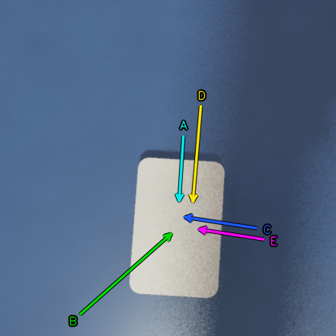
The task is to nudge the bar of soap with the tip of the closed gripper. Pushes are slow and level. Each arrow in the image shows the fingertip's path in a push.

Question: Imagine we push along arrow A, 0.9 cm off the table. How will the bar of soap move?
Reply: It slides along with almost no turn.
